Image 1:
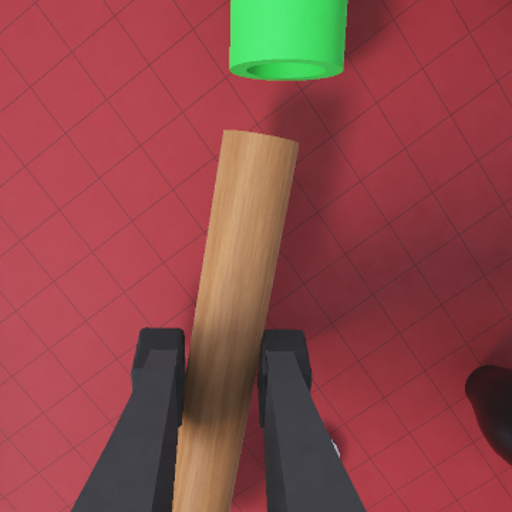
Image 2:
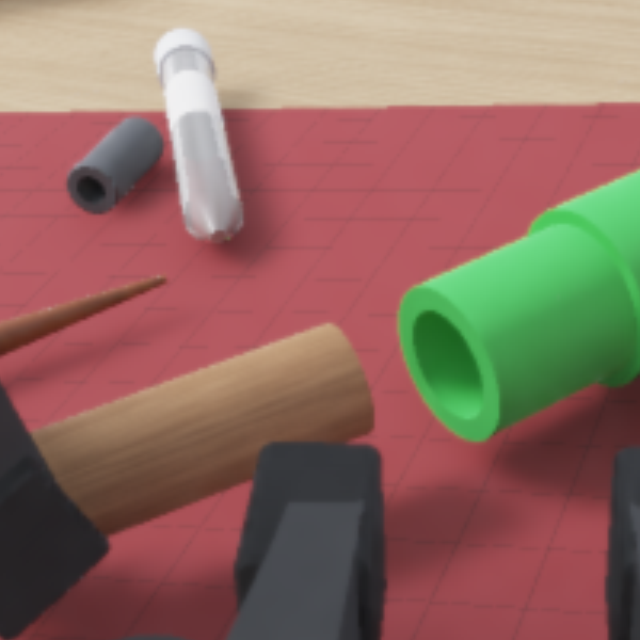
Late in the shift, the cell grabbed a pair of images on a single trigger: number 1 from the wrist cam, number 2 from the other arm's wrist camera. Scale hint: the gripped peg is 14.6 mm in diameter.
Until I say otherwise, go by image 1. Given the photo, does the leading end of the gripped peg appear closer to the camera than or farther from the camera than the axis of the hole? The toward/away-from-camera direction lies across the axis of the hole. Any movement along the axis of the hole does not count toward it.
closer
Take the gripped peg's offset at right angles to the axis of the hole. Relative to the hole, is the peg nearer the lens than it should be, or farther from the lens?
Nearer
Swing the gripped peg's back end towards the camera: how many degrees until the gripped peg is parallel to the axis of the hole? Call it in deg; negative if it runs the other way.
0
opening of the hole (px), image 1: (286, 70)
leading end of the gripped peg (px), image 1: (261, 137)
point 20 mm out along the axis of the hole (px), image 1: (281, 181)
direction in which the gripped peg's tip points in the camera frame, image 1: [0.16, -0.95, -0.26]
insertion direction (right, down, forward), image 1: [0.02, -0.97, -0.25]
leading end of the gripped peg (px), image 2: (347, 378)
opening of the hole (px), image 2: (447, 365)
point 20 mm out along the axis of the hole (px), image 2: (314, 428)
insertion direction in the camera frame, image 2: [0.78, -0.42, 0.47]
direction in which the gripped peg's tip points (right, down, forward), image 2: [0.86, -0.36, 0.36]
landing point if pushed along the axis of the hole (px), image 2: (425, 342)
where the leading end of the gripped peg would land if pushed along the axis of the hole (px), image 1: (263, 68)
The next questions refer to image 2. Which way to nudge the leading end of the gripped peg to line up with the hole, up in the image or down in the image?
down
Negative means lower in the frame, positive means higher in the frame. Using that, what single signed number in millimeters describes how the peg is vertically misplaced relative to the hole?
+3.7 mm
